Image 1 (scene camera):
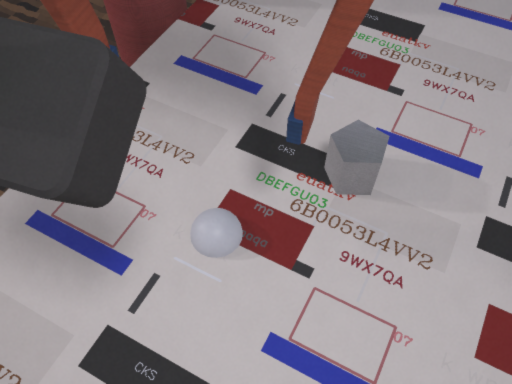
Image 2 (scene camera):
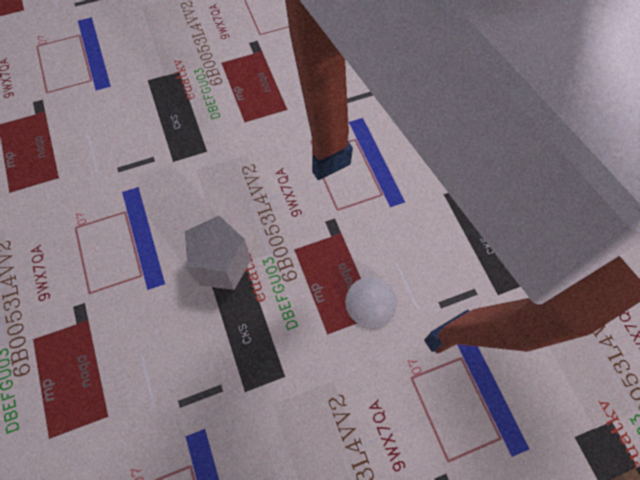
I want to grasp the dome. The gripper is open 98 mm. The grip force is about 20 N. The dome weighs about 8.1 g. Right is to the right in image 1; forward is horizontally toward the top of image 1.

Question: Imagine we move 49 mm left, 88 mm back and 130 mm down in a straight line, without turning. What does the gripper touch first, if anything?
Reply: The table
